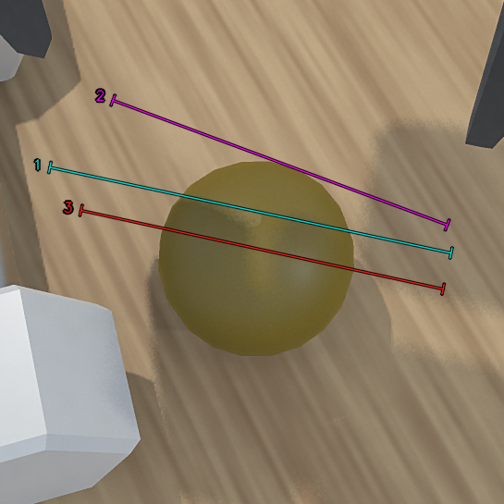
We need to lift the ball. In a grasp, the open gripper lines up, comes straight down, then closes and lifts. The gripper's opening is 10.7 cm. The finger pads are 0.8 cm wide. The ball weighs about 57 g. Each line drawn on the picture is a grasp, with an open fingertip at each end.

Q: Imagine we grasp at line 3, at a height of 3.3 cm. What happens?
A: It's held firmly, and lifts cleanly.
